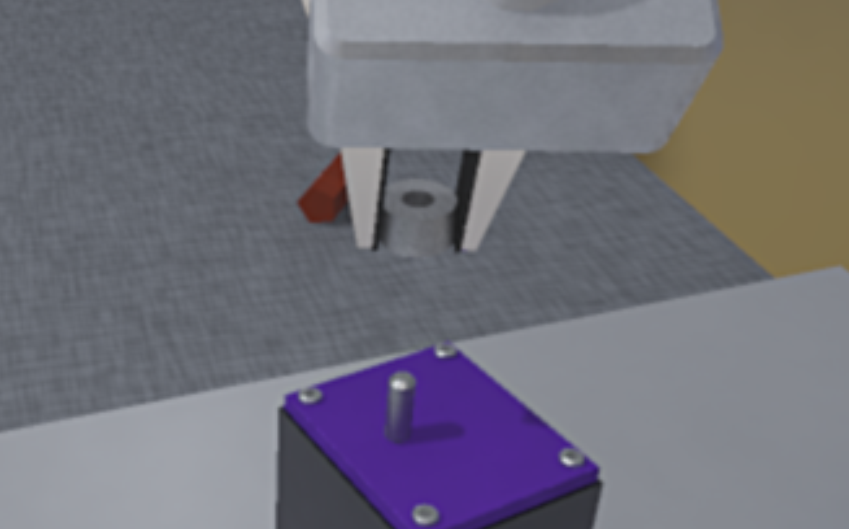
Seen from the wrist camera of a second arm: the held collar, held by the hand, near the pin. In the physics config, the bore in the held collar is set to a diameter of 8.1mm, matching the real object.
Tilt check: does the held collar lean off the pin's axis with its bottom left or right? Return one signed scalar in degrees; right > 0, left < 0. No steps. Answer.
+2

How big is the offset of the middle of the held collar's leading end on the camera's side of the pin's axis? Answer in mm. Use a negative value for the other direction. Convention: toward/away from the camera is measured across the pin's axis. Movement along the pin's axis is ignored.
-0.6

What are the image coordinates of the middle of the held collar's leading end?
[415, 237]

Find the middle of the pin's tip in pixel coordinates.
[402, 377]

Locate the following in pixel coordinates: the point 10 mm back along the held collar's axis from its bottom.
[417, 203]

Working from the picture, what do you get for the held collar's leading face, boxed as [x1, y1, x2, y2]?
[378, 217, 453, 258]

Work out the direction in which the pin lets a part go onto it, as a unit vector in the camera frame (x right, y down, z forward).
[0.00, 0.84, 0.55]

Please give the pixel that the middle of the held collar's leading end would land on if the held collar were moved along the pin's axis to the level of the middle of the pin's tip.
[402, 375]

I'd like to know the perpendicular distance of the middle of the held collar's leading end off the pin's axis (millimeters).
0.6

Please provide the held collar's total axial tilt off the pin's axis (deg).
5
